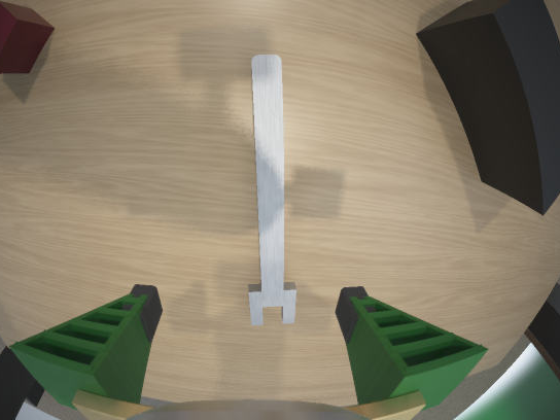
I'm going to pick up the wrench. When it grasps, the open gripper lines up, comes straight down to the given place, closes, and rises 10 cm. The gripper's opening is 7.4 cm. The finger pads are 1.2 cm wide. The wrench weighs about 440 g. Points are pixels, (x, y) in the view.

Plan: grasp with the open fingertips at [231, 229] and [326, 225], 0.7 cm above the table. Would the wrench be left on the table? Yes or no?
No
